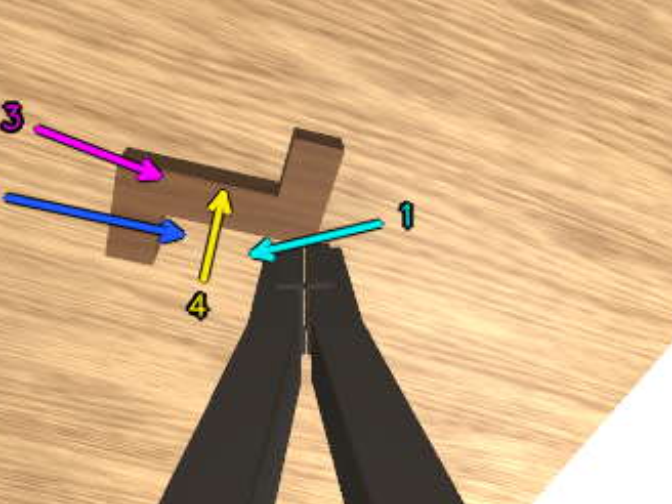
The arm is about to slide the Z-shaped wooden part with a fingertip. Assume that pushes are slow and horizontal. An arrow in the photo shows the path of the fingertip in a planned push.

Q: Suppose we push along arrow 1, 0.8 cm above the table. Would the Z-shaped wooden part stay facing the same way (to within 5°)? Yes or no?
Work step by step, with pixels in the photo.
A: The push goes from [379, 223] to [253, 253].
In the photo, it goes mostly left.
The center of mass is at [221, 197].
The push's line passes below the center of mass.
Pushing left, below the center of mass, turns it clockwise.
Answer: No
